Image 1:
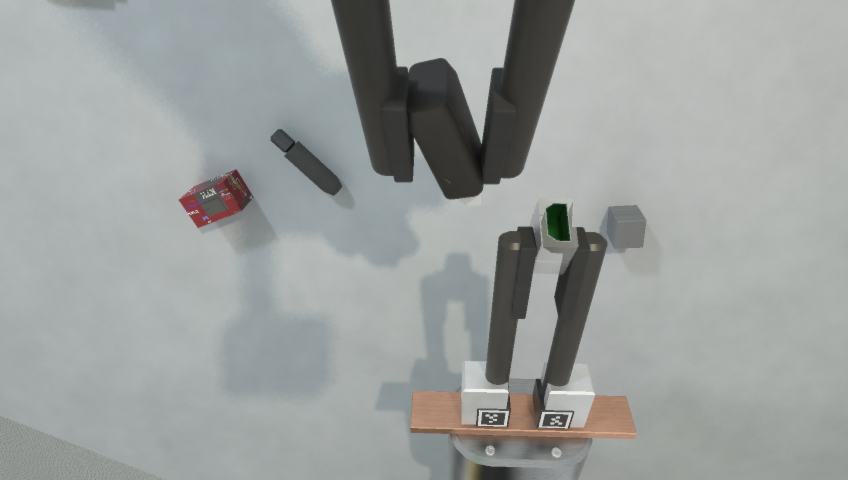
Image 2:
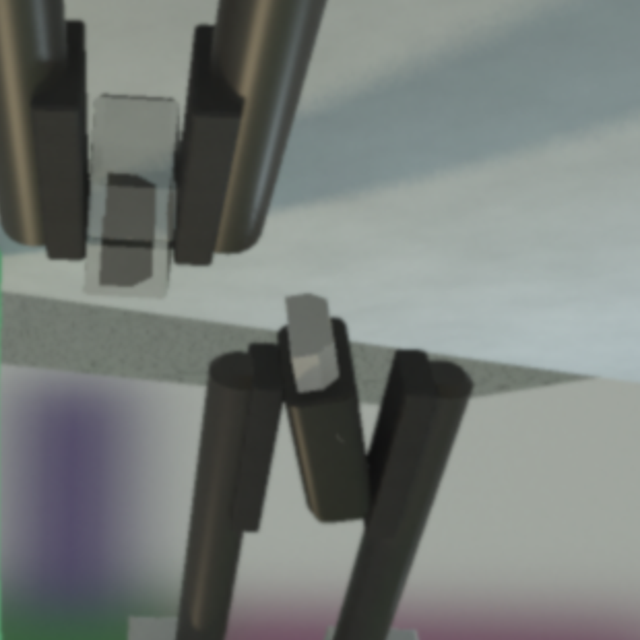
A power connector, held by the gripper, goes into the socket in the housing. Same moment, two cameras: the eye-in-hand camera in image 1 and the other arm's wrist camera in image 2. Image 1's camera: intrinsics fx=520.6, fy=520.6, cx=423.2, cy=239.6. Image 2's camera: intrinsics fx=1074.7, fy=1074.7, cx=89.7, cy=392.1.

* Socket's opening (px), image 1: (557, 221)
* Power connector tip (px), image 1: (470, 187)
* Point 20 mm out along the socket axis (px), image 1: (570, 191)
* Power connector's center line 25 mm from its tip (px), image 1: (451, 143)
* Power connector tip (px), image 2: (308, 322)
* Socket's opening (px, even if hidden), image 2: (126, 251)
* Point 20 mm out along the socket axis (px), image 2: (119, 333)
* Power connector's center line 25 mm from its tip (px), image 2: (324, 410)
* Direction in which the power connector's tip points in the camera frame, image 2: [-0.27, -0.65, -0.71]
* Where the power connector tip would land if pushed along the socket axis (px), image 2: (328, 252)
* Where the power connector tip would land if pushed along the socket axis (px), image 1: (467, 213)
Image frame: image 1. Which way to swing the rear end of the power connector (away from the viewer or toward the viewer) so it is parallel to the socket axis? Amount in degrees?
6.1 degrees away
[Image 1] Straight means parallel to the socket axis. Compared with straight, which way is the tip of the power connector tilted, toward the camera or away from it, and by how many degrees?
Away from the camera, 6.1°
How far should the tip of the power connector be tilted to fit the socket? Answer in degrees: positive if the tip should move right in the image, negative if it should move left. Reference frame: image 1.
-16.7°
